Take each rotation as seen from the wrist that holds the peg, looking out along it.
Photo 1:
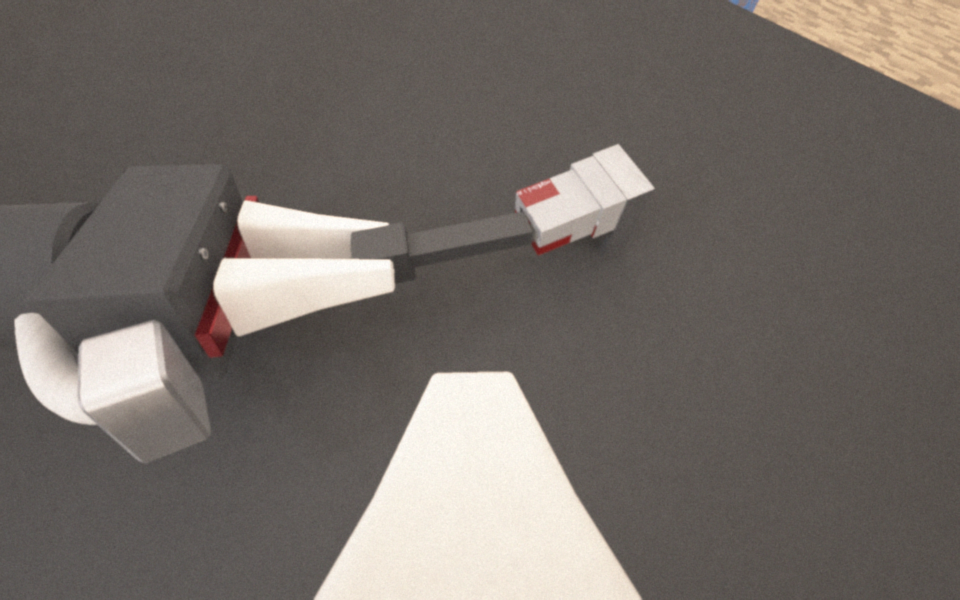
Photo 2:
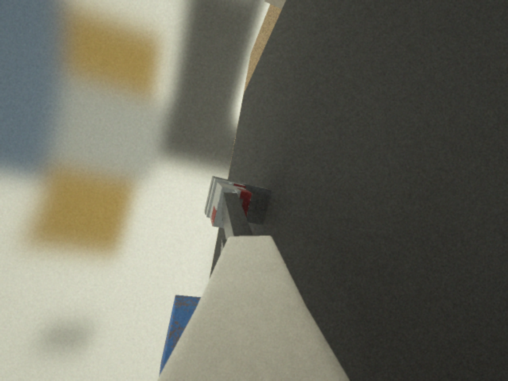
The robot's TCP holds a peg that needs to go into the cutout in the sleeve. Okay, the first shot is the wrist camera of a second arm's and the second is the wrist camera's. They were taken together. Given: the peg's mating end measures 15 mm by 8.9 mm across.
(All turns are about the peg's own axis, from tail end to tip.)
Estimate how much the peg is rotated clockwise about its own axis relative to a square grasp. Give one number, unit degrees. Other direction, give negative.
8
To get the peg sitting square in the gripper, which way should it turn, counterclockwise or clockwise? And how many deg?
counterclockwise, 8 degrees
